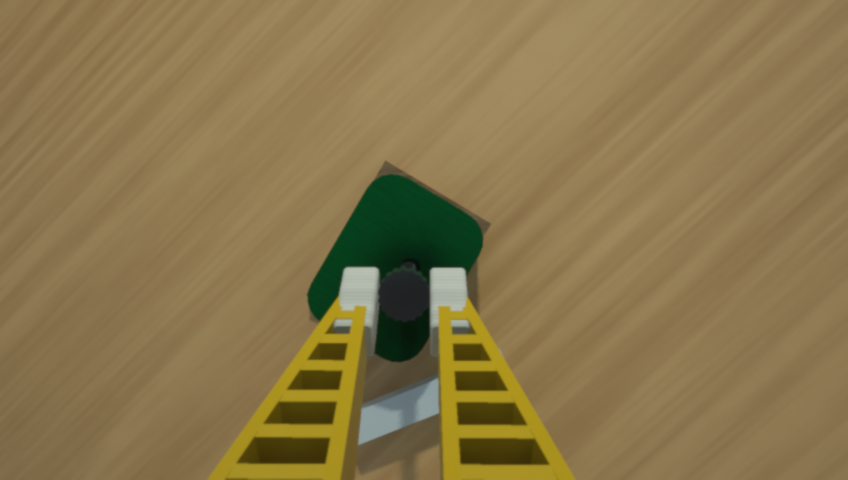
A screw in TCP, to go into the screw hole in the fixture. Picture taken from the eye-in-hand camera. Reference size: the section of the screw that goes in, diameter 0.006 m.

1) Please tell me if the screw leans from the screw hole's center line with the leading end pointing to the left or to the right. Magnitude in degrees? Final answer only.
Right, 0.2°
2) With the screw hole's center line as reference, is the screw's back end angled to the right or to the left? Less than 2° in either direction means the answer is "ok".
ok
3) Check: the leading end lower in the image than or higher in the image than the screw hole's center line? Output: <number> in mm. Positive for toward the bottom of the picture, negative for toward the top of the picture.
0.1
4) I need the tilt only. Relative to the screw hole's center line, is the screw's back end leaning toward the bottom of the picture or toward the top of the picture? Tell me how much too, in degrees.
Down, 2.3°
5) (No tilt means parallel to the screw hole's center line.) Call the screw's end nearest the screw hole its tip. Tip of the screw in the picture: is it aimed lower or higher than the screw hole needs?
higher
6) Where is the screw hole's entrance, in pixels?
(411, 267)
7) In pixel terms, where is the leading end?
(408, 270)
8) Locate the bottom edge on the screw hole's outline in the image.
(411, 276)
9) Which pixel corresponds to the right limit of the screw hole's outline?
(420, 267)
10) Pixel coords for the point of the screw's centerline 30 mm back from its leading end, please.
(405, 289)
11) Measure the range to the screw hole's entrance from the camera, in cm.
21.0 cm
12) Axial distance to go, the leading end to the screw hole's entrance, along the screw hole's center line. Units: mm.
Unclear from nearly end-on: about 4 to 26 mm. A look from the side would help.
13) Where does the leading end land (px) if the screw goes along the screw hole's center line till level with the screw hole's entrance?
(408, 267)
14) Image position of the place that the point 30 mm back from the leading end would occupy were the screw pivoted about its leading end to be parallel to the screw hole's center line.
(405, 285)
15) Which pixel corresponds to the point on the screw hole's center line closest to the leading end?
(410, 270)
